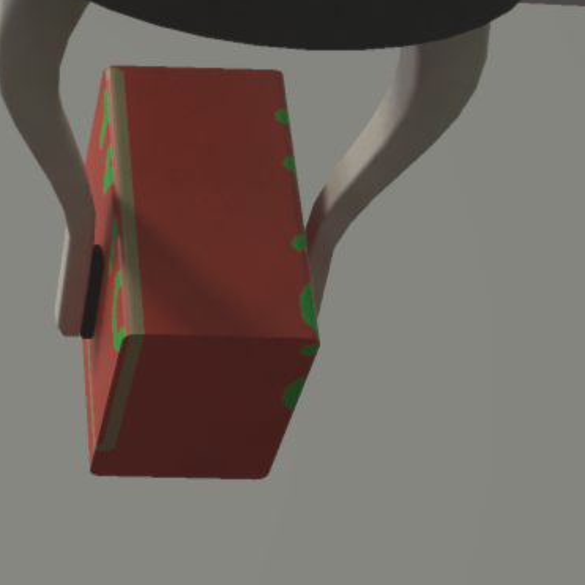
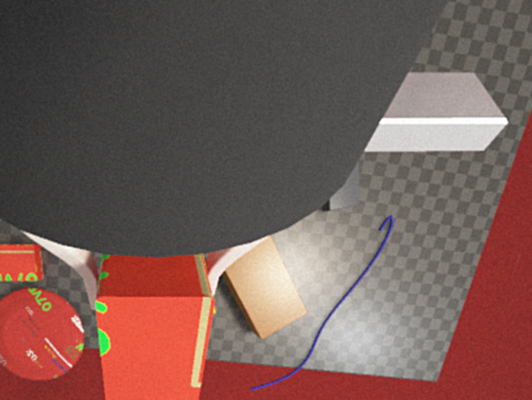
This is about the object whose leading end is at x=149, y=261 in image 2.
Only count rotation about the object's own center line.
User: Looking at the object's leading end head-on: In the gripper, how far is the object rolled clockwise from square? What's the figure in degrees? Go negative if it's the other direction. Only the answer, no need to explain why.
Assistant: -2
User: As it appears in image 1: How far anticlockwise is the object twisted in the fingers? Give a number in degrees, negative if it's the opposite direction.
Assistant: 2
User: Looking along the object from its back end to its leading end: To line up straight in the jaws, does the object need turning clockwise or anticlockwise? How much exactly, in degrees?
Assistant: 2 deg anticlockwise
